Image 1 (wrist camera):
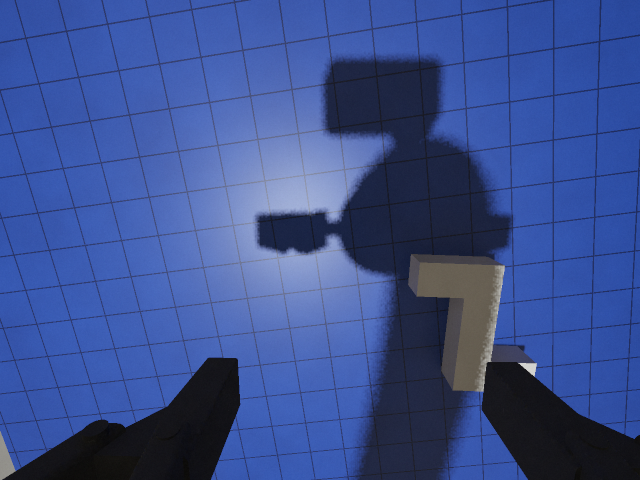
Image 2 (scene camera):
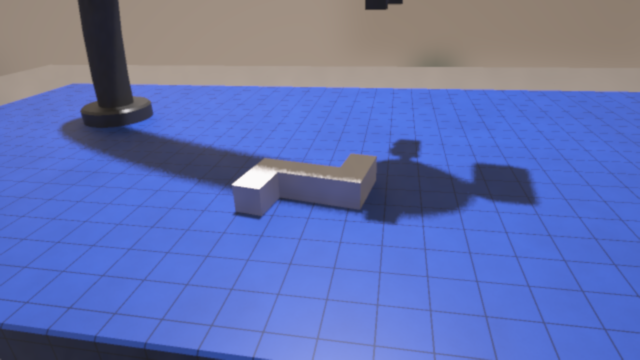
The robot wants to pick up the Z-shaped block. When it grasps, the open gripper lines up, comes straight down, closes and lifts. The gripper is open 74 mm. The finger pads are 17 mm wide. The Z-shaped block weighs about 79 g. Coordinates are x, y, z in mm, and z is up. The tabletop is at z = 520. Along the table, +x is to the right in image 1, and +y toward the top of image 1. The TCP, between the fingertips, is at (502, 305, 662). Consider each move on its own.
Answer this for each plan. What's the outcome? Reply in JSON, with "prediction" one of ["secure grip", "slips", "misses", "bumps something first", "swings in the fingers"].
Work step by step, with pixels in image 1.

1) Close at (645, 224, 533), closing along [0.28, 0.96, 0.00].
Open fingertips: (515, 415) and (556, 328)
Their height above the table: 13 mm
Way in: clear.
The fingers overlap it by 10 mm from their tips.
They meet a corner or a slope.
That's too steep for friction to hold.
Answer: {"prediction": "slips"}

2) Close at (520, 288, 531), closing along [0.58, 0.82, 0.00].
Open fingertips: (336, 327) and (399, 247)
Their height above the table: 11 mm
Way in: clear.
Between the pads: nothing. They close 6 mm to the side of it.
Answer: {"prediction": "misses"}

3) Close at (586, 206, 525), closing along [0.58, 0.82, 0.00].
Open fingertips: (418, 419) and (479, 351)
Their height above the table: 5 mm
Way in: a finger hits the Z-shaped block at (509, 362).
Answer: {"prediction": "bumps something first"}

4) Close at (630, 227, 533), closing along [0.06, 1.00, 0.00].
Open fingertips: (506, 412) and (523, 322)
Their height above the table: 13 mm
Way in: clear.
The fingers overlap it by 10 mm from their tips.
Width at the pads: 23 mm
Once gripped, the pads press on it head-on.
Weight: about 79 g
Center of mass: (470, 322), 52 mm horizontally from the middle of where it's gripped
The pads can hold that.
Answer: {"prediction": "secure grip"}

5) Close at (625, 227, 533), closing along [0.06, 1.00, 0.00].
Open fingertips: (498, 413) and (516, 323)
Their height above the table: 13 mm
Way in: clear.
The fingers overlap it by 10 mm from their tips.
Width at the pads: 23 mm
Once gripped, the pads press on it head-on.
Weight: about 79 g
Center of mass: (470, 322), 46 mm horizontally from the middle of where it's gripped
The pads can hold that.
Answer: {"prediction": "secure grip"}
